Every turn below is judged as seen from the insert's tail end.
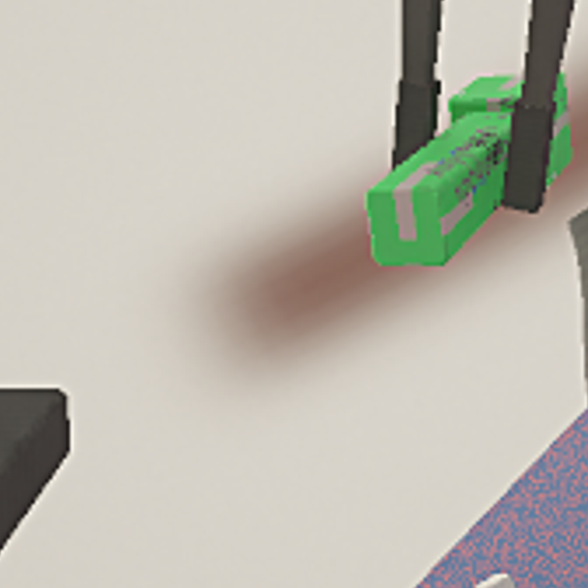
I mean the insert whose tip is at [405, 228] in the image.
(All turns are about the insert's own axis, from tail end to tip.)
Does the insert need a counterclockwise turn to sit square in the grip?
yes

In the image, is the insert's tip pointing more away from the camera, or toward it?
toward
